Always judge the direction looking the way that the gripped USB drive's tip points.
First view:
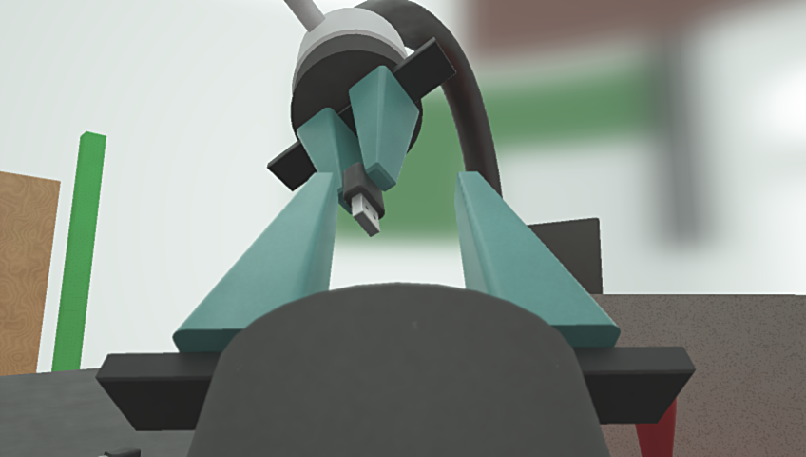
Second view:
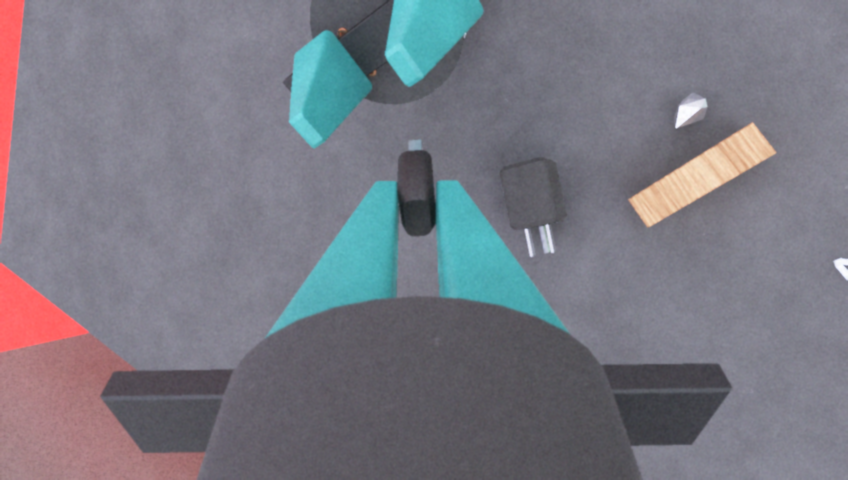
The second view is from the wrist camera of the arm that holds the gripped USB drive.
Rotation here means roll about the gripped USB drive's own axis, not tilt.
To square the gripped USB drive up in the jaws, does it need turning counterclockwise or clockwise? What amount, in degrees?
Clockwise, 5°
